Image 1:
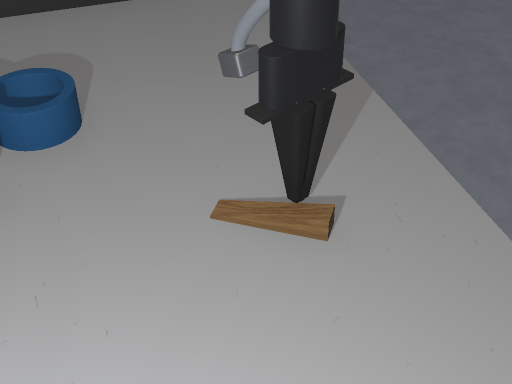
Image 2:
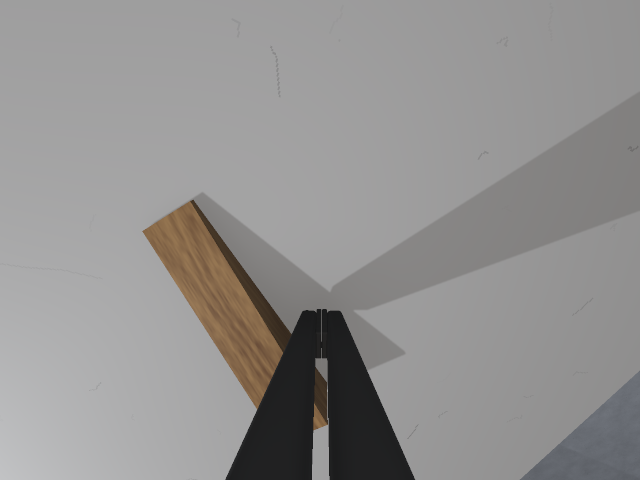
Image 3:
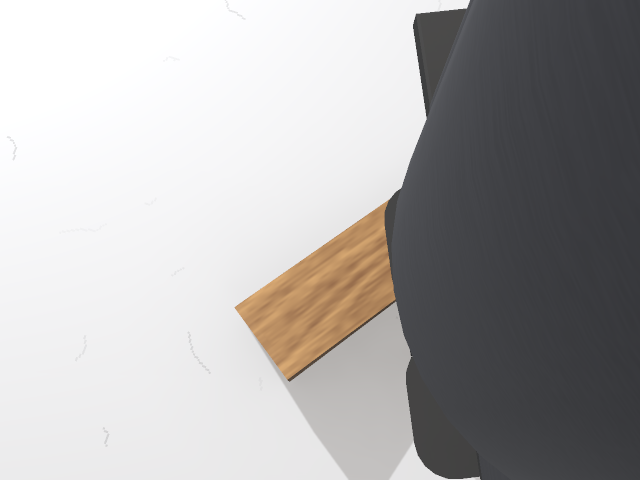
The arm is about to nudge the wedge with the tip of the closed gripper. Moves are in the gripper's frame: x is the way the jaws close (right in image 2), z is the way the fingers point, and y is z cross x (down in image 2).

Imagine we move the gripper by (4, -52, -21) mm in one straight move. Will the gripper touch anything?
No.

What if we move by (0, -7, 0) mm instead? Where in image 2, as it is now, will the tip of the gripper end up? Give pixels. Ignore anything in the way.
(321, 306)

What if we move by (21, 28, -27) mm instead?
(373, 420)
